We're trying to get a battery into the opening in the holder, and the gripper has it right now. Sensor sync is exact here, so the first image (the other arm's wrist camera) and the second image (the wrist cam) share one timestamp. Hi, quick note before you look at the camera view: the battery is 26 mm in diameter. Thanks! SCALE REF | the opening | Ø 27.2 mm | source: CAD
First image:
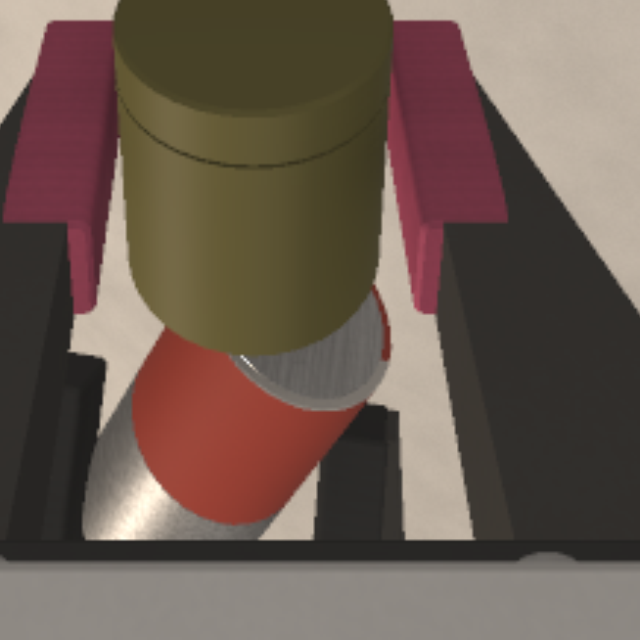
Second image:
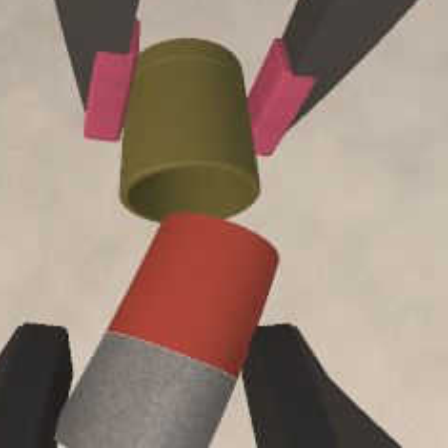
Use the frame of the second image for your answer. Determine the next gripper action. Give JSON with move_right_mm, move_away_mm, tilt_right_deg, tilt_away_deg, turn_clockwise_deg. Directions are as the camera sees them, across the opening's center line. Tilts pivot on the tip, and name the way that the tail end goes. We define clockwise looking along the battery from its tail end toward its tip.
{"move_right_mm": -5.7, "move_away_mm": -1.5, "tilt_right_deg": 23, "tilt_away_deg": 3, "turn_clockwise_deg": 0}
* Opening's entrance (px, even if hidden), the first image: [253, 243]
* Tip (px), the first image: [299, 305]
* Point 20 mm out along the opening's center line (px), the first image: [253, 354]
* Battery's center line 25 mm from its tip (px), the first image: [226, 412]
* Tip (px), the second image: [219, 243]
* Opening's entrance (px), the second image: [190, 198]
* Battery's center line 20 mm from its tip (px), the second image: [183, 329]
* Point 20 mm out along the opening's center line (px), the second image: [193, 285]
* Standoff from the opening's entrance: 11 mm
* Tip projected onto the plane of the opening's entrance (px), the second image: [216, 199]
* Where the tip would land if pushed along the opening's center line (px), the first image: [301, 244]
